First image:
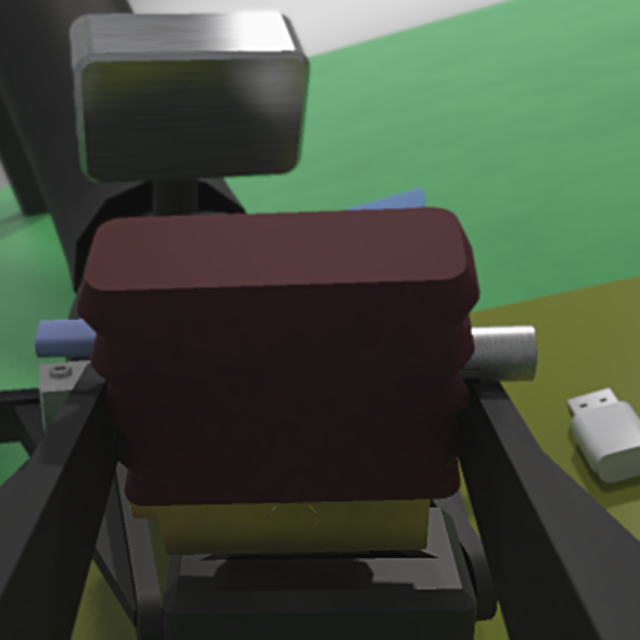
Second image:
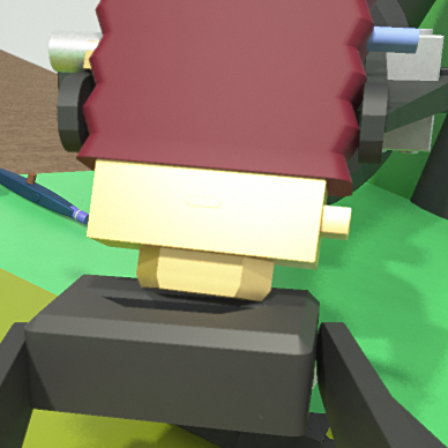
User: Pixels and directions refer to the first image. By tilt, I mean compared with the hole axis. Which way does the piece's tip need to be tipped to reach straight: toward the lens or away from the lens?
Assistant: Toward the lens, by 21°.

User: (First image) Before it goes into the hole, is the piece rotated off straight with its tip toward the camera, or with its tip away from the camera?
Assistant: It's rotated with its tip away from the camera.

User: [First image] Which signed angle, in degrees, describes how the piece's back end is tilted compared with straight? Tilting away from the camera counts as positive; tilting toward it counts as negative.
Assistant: -21°

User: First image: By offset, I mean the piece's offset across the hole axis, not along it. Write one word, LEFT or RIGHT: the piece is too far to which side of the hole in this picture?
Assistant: LEFT

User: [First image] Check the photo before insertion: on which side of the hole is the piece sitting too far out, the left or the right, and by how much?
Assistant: The left, 3.1 mm

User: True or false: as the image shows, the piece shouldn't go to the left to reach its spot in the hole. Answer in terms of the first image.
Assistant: True

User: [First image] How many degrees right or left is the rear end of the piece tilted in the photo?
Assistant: 2° left.

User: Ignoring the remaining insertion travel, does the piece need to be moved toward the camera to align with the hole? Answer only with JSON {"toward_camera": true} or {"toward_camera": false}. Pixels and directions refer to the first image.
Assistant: {"toward_camera": false}

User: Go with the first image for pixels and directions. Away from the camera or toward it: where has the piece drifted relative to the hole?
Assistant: Toward it
